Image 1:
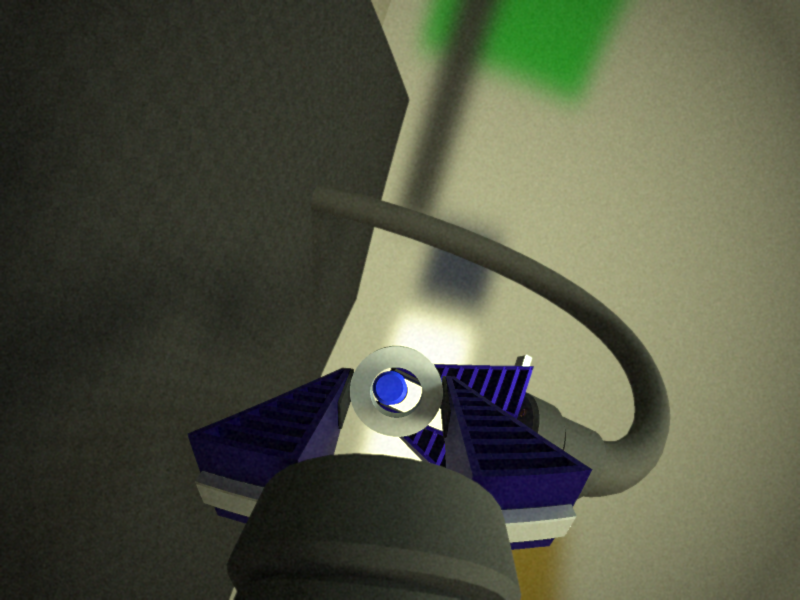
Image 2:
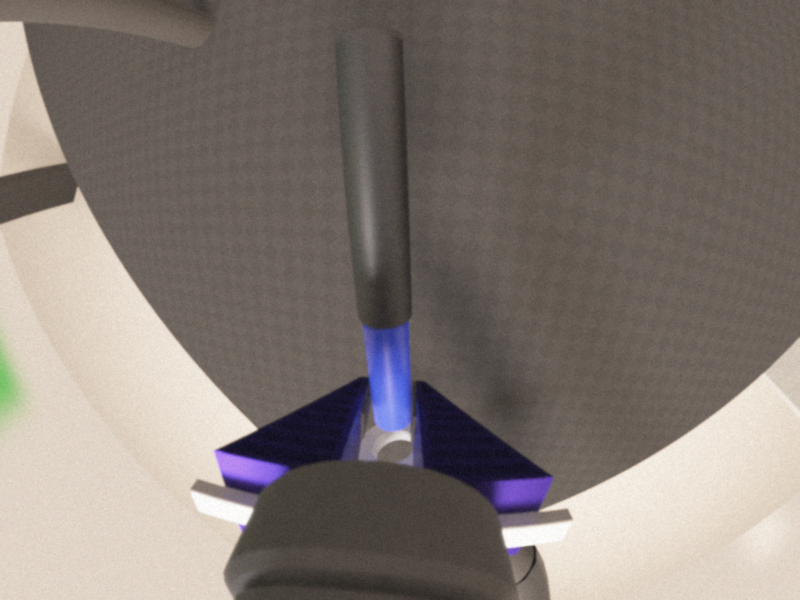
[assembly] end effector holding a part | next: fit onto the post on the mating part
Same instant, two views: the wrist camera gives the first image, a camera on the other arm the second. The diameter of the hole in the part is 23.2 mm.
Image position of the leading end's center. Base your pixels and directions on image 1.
x=396, y=389
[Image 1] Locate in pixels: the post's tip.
x=389, y=387
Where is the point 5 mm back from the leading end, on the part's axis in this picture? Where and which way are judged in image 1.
x=396, y=391
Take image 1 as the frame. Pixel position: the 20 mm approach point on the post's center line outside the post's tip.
x=387, y=386
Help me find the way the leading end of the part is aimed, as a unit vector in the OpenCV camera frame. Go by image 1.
[0.03, 0.08, 1.00]
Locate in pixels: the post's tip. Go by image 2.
x=393, y=419
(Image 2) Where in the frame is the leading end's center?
x=393, y=445
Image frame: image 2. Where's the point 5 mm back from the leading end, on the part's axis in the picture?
x=395, y=451
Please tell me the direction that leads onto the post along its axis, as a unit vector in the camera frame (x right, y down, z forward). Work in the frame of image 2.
[-0.04, -0.87, -0.49]
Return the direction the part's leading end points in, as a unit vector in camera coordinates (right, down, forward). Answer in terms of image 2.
[-0.24, -0.88, -0.41]
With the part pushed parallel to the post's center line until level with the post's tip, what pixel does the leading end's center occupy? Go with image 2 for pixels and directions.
x=391, y=425
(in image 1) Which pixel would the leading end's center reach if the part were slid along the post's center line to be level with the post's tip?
x=397, y=390
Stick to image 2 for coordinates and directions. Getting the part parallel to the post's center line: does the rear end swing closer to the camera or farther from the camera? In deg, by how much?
Farther, 5°
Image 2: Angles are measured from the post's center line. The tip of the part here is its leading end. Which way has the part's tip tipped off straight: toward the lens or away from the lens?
Away from the lens, by 5°.
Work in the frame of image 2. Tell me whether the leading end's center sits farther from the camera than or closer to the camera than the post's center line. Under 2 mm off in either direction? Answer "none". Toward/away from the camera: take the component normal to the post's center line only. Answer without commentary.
Closer
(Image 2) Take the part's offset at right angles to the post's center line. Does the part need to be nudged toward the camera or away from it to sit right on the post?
Away from it
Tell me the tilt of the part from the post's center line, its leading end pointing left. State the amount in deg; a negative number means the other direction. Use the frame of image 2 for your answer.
11
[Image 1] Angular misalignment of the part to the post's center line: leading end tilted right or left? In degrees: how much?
Right, 1°
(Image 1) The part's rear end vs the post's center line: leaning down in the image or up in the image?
Down
